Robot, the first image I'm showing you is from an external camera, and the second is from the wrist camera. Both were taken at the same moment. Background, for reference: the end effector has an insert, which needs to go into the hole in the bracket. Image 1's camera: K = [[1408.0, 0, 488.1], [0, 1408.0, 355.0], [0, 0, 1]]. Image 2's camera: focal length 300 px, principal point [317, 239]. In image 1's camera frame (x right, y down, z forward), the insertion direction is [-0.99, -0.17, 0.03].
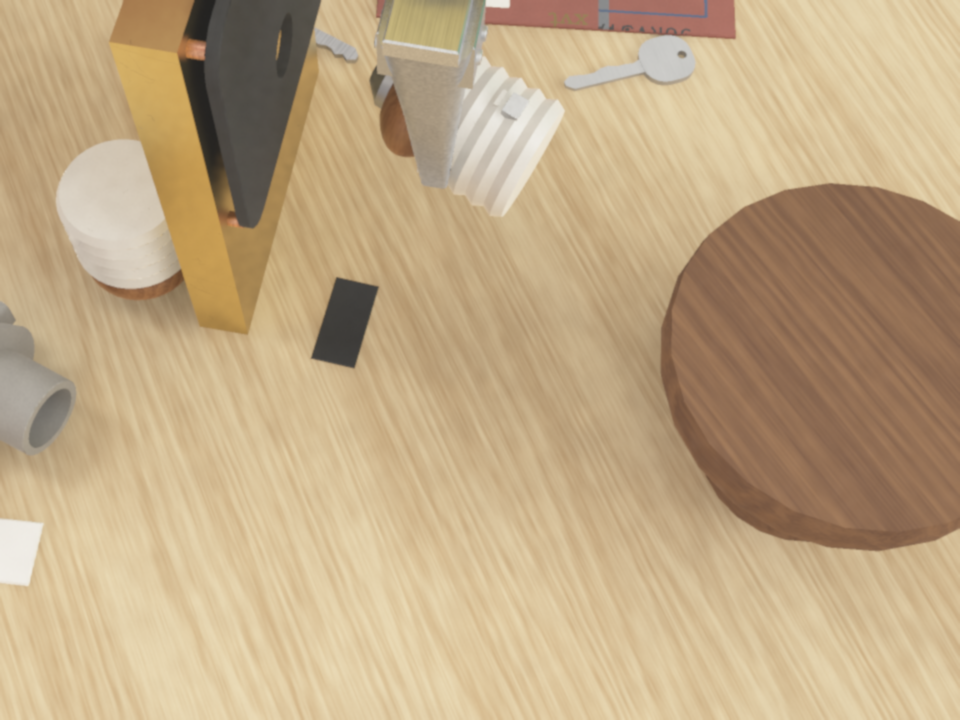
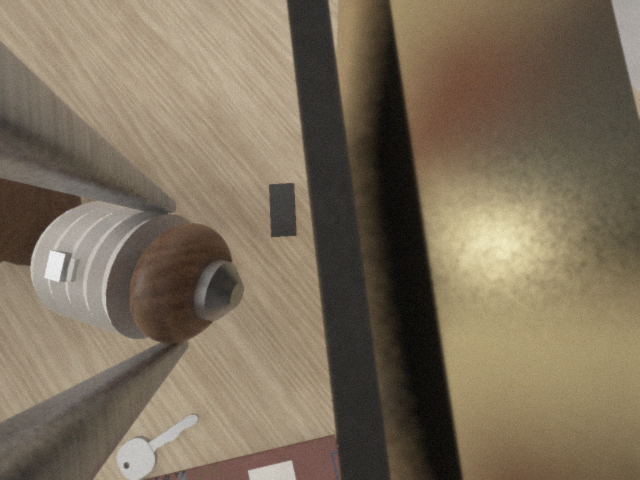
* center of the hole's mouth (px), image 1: [284, 46]
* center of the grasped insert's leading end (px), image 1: [375, 70]
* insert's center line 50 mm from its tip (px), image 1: [506, 148]
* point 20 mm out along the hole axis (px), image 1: [345, 56]
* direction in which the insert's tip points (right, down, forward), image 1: [-0.86, -0.51, 0.02]
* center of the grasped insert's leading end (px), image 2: [237, 295]
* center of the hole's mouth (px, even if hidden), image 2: [328, 285]
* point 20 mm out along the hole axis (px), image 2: [264, 293]
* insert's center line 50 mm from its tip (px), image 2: [114, 262]
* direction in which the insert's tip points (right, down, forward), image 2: [0.96, 0.19, -0.22]
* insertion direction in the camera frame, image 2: [0.99, -0.12, -0.03]
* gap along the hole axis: 3.0 cm
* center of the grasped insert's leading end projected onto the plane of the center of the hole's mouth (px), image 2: [328, 284]
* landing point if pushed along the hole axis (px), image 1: [285, 55]
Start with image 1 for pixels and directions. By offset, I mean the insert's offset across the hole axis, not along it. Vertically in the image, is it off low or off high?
Low
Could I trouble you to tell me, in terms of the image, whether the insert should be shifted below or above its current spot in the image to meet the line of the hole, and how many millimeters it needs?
Above, 3 mm
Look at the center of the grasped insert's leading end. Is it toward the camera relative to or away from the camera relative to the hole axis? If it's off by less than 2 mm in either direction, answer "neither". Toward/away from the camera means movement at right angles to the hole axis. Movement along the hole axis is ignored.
away
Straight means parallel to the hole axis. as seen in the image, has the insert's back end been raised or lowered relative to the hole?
it's been lowered.
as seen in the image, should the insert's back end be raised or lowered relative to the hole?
it should be raised.
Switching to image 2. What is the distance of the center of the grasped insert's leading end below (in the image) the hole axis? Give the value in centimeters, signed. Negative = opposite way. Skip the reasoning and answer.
0.0
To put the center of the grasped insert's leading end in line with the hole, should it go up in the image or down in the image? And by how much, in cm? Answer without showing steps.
0.0 cm
